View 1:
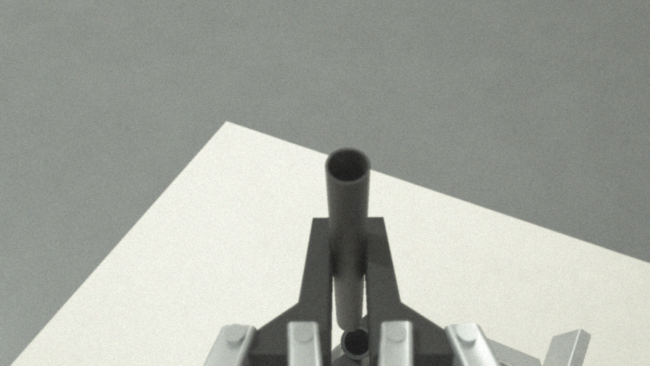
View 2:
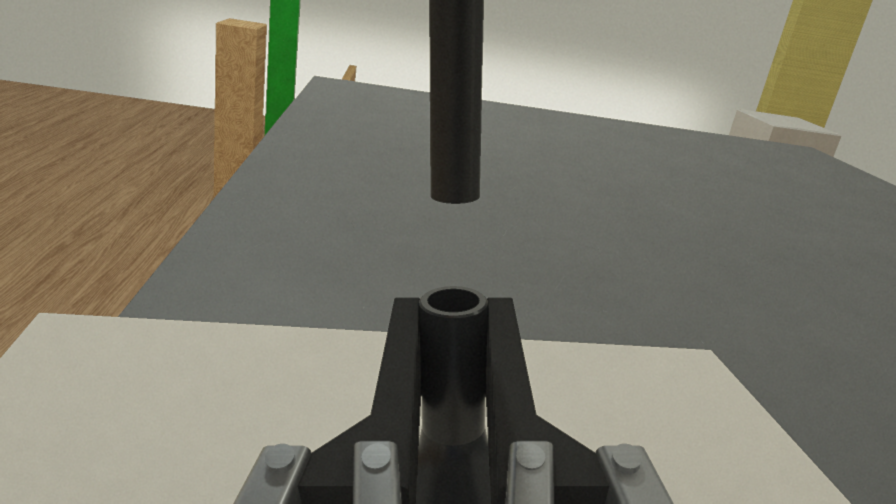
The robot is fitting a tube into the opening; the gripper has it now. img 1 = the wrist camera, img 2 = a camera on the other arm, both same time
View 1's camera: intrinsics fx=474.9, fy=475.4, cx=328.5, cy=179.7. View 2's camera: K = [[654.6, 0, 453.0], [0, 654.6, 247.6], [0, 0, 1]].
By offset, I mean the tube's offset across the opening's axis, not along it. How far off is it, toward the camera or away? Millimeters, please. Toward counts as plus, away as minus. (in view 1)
-2.2 mm
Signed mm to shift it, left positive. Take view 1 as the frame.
-3.3 mm
